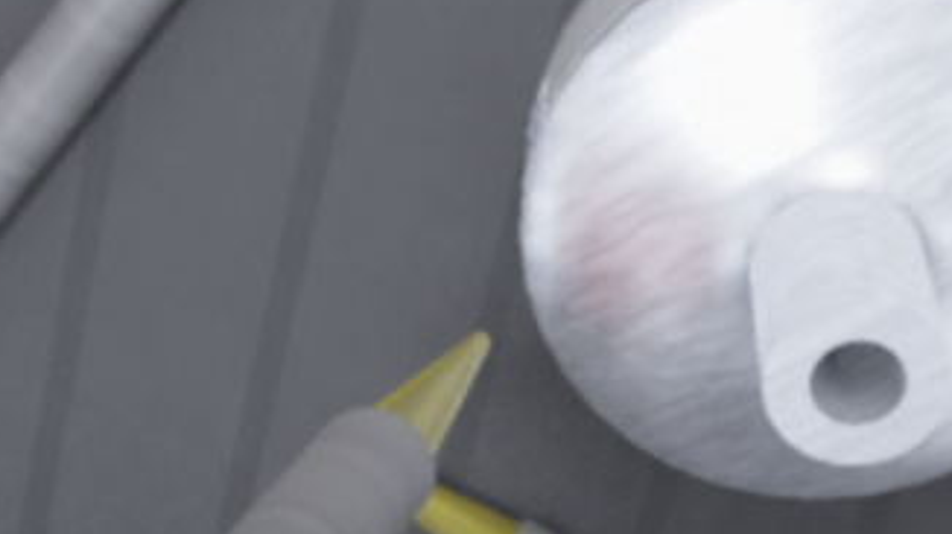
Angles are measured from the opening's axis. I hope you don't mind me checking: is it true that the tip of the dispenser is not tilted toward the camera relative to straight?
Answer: Yes
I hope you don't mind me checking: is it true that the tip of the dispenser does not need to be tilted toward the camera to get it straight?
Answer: No
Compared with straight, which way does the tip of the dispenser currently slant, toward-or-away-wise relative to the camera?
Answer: Away from the camera
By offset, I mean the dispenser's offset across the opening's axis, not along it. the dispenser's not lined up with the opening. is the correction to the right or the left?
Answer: to the right
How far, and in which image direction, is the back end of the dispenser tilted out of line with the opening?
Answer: 15.1° to the left
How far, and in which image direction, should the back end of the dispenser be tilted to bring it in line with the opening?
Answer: 15.1° to the right
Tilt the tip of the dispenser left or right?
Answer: Left
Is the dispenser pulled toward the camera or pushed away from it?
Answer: pulled
